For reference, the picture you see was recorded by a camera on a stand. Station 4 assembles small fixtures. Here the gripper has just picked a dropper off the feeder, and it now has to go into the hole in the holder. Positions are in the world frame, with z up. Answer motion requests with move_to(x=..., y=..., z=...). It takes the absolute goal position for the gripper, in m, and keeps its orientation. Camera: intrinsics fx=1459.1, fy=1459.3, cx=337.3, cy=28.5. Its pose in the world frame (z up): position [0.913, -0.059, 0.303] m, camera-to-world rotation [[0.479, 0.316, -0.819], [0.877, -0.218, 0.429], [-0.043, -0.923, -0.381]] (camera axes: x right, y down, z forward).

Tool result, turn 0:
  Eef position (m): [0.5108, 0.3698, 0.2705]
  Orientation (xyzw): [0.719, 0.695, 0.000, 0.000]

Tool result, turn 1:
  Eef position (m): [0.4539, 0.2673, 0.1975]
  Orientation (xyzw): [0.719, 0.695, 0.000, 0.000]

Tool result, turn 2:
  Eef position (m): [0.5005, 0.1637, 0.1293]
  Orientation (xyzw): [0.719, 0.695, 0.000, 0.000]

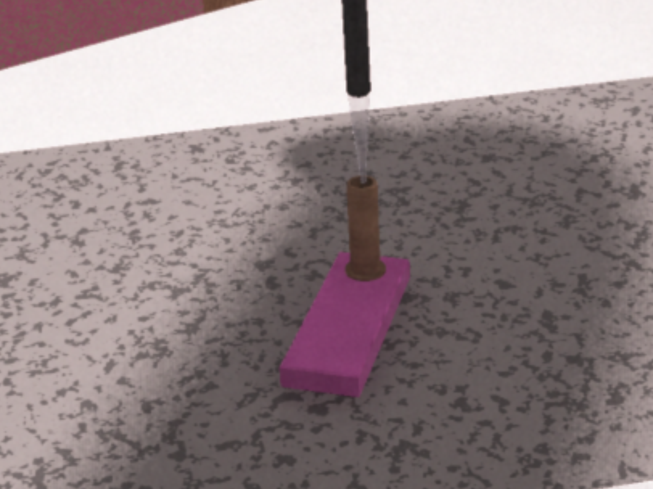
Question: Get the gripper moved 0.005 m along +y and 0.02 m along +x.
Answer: move_to(x=0.5205, y=0.1687, z=0.1293)
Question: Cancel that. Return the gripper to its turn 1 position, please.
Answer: move_to(x=0.4539, y=0.2673, z=0.1975)
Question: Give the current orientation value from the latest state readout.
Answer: [0.719, 0.695, 0.000, 0.000]
